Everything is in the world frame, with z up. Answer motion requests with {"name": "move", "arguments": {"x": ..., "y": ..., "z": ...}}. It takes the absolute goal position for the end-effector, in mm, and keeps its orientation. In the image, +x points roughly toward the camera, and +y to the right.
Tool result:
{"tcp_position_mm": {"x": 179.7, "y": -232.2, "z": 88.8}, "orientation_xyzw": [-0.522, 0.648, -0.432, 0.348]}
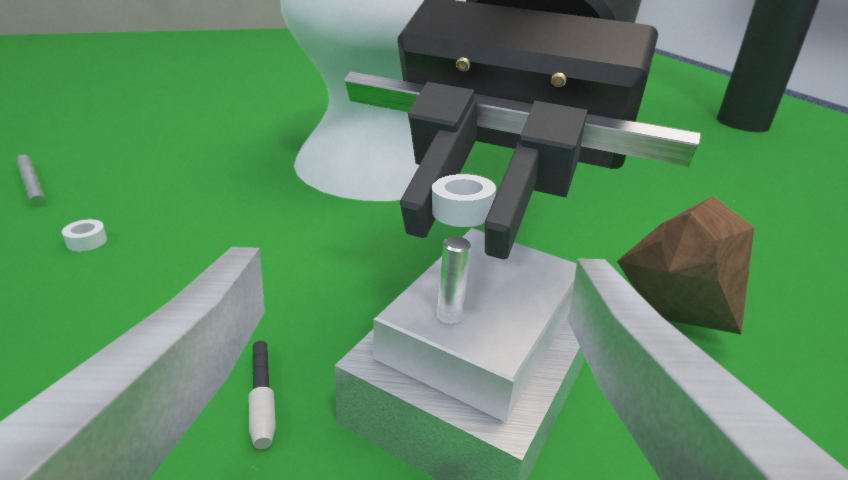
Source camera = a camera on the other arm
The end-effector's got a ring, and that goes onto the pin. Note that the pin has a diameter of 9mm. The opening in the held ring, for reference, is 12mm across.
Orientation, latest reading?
[-0.522, 0.648, -0.432, 0.348]
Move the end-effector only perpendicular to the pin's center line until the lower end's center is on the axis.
{"name": "move", "arguments": {"x": 182.5, "y": -232.8, "z": 88.8}}
